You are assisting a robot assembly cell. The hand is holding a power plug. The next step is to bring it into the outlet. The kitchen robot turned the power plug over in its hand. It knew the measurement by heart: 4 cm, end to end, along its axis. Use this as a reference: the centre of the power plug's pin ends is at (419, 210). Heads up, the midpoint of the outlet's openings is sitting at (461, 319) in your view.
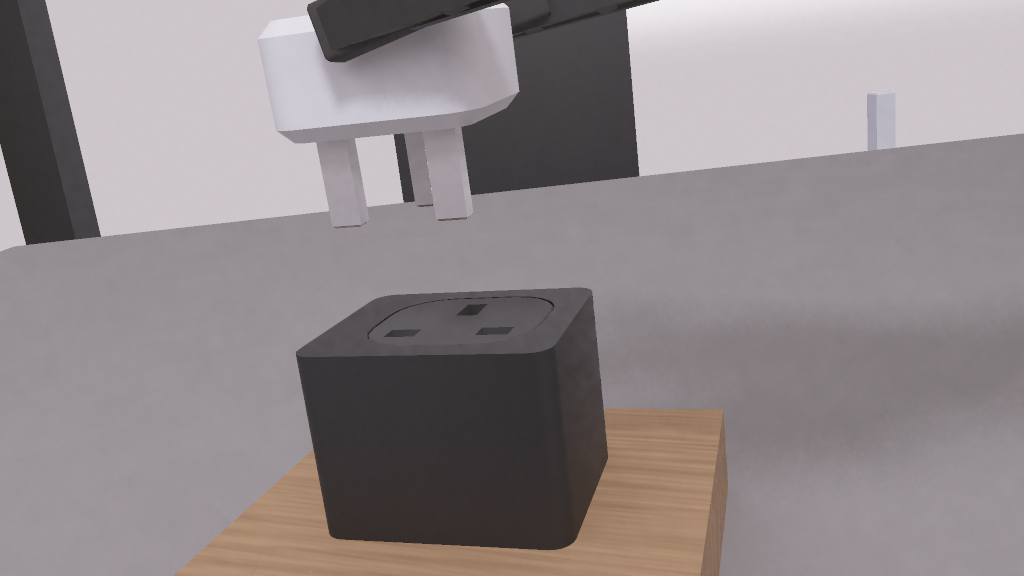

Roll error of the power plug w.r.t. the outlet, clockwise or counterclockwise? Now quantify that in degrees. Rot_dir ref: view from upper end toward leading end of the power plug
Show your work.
Across its leading end, its midline runs from (356, 215) to (484, 206)
Matched to the outlet, that would run from (357, 215) to (484, 206)
So it's rolled about 1° counterclockwise
Answer: counterclockwise, 1 degree

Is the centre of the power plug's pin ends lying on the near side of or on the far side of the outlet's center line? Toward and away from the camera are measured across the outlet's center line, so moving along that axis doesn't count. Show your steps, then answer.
Leading end at (419, 210), outlet at (461, 319)
Gap along the axis ≈ 29.0 mm
Pushed straight in, it lands at (438, 344)
Its miss has a component of 21.2 px to the near side
Scale that way ≈ 1.28 px/mm
Offset = 21.2 / 1.28 = 16.6 mm
Answer: near side

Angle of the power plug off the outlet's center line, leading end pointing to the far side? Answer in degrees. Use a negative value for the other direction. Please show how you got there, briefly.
If it were straight, the power plug would be seen about 81° from end-on
It's seen about 79° from end-on
Its upper end leans 81 - 79 = 2° to the near side, so its leading end points to the far side
Answer: 2

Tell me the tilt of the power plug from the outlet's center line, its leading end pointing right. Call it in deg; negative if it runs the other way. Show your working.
Leading end at (419, 210)
30 mm back along its center line: (395, 61)
If it were straight, that would be at (397, 61)
The difference has a component of 2.5 px left
At about 5.1 px/mm, that's 2.5 / 5.1 = 0.5 mm
Its upper end leans asin(0.5 / 30) = 1° that way, so its leading end points right
Answer: 1

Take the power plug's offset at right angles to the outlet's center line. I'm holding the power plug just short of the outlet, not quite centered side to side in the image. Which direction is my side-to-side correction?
Rightward.

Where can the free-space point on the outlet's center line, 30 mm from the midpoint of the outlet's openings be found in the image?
(444, 191)

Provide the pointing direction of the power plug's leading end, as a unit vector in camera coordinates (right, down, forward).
[0.13, 0.95, 0.29]

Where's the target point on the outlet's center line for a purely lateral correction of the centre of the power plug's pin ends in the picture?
(445, 196)
